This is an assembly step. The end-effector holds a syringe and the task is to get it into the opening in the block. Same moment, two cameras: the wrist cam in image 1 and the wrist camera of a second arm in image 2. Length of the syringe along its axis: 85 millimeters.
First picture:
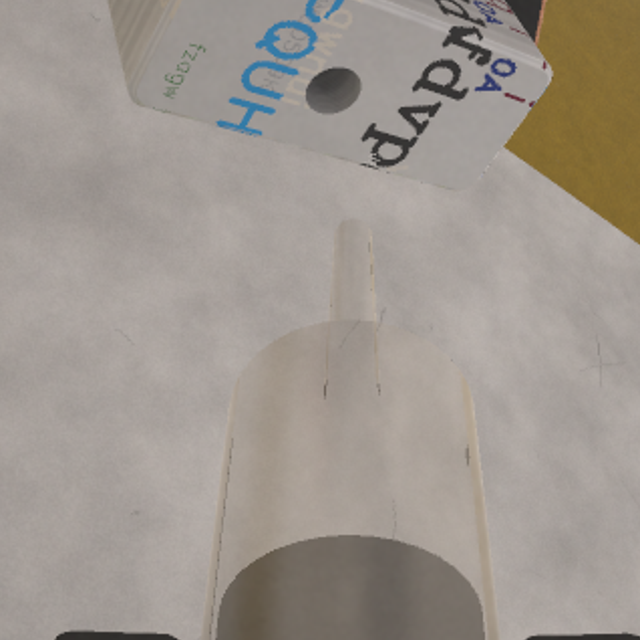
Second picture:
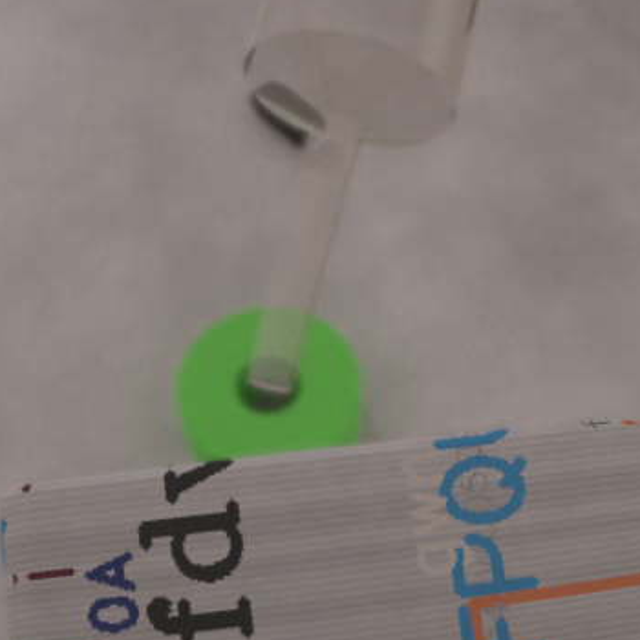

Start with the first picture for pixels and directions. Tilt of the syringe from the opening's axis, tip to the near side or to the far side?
far side

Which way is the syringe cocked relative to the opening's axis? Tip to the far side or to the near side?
far side

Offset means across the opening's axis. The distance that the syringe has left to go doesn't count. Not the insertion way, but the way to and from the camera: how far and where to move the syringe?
7.5 mm closer to the camera

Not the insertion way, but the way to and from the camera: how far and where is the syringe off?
7.5 mm too far from the camera

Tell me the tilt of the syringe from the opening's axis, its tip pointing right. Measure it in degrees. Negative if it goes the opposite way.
11

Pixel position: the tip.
(353, 235)

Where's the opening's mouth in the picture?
(333, 91)

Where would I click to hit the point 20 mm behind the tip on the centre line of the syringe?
(351, 392)

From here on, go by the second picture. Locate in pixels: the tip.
(269, 385)

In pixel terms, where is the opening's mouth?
(346, 480)

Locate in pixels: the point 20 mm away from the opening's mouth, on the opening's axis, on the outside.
(305, 174)

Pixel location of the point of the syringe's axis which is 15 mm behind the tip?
(322, 185)

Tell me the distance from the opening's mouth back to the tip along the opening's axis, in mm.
8.6 mm

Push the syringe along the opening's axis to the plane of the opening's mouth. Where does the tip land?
(285, 512)

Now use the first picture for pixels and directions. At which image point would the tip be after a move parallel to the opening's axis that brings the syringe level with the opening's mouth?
(325, 167)

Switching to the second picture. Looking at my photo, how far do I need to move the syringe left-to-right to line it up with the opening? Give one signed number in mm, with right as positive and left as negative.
+3.9 mm

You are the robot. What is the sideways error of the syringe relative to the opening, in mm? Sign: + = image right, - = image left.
-3.9 mm
